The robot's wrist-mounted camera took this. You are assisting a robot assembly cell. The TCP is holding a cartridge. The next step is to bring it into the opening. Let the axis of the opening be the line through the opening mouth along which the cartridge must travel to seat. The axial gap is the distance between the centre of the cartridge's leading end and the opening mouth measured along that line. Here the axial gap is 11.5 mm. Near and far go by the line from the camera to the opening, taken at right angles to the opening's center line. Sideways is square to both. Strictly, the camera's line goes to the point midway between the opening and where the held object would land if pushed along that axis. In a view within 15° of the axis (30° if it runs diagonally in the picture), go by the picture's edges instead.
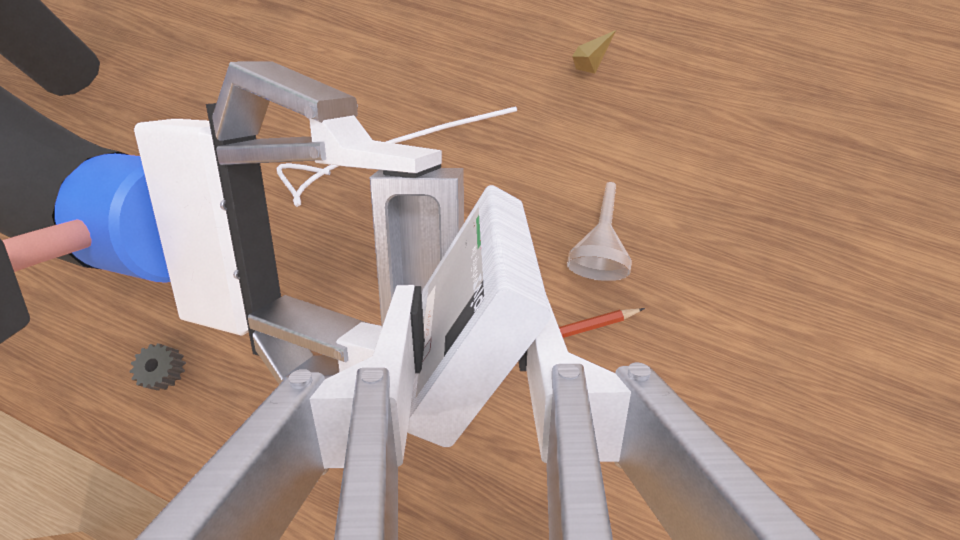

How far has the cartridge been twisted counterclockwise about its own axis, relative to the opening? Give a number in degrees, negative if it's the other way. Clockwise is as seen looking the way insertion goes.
-31
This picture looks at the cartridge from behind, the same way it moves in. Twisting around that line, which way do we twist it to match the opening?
Counterclockwise.
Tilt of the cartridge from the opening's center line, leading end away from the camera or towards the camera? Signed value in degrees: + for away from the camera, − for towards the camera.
-4
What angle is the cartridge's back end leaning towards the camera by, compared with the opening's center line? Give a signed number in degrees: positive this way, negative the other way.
-4
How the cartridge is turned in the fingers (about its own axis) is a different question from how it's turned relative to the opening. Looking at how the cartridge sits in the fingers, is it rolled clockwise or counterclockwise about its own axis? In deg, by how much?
clockwise, 31 deg
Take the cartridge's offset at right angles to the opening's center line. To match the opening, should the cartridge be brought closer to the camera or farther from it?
Farther
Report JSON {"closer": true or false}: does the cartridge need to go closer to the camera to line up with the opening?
{"closer": false}
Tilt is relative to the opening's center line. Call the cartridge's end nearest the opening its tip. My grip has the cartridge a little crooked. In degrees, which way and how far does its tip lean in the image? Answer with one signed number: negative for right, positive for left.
8°
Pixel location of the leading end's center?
(470,250)
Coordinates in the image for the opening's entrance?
(415,265)
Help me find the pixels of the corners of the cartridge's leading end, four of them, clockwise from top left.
(489,183), (524,203), (454,309), (420,293)
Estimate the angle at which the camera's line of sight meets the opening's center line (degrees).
24 deg
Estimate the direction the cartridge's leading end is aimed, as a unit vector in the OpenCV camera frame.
[-0.03, -0.48, 0.88]
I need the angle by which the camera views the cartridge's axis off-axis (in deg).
27 deg
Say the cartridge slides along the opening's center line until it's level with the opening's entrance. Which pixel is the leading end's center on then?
(473,239)
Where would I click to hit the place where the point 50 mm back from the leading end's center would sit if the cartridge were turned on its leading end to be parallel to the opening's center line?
(453,312)
